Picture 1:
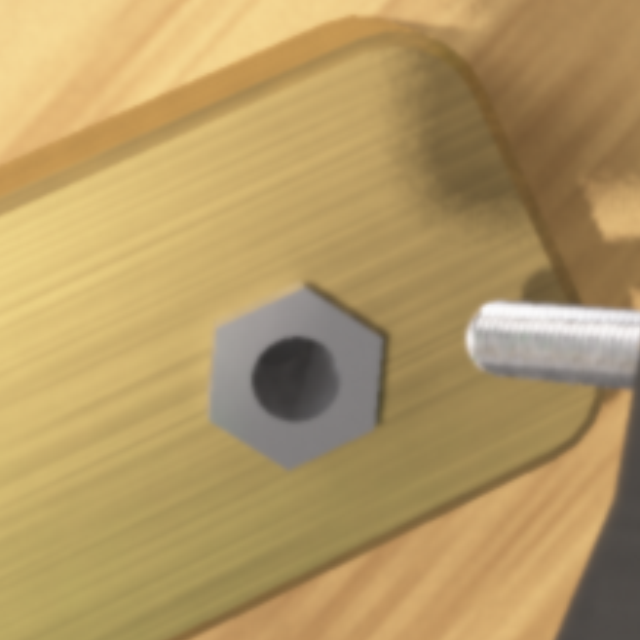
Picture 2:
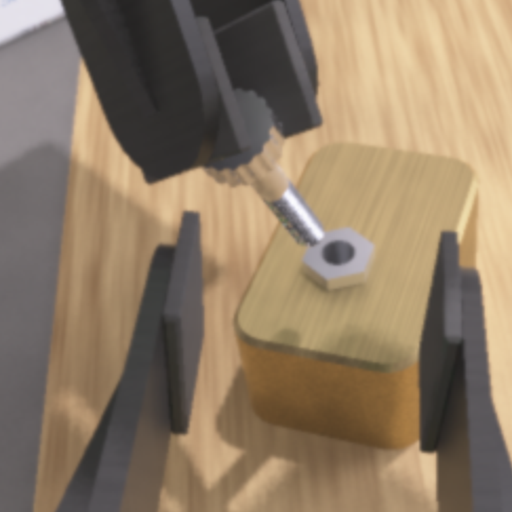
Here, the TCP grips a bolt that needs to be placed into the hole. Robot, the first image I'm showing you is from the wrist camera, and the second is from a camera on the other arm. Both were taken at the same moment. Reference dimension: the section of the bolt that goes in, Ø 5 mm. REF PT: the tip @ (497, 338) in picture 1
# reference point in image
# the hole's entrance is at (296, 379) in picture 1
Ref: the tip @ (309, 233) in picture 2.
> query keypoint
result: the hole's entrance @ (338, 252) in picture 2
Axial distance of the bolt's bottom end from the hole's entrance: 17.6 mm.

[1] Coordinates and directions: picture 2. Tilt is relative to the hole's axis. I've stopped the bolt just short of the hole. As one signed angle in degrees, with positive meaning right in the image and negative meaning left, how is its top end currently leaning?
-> -13.1°
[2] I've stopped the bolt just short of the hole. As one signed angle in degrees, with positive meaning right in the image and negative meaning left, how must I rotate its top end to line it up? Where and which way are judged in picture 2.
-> 13.1°
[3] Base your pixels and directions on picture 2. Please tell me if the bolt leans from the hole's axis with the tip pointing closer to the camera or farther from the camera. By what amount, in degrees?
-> farther, 20.9 degrees
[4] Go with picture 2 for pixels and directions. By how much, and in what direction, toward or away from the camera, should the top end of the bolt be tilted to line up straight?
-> 20.9° away from the camera
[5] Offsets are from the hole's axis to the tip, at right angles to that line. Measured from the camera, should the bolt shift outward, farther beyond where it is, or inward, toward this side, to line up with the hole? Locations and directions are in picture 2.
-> Outward
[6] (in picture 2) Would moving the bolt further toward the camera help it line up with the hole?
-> No
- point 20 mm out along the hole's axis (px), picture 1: (323, 439)
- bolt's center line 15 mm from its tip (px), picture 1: (634, 350)
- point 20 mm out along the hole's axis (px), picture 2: (329, 169)
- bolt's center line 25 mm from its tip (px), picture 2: (258, 167)
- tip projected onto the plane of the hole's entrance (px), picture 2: (319, 305)
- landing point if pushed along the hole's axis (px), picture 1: (457, 295)
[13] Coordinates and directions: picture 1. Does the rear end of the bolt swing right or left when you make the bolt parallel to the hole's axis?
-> left
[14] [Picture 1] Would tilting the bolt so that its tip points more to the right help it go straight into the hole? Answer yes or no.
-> yes
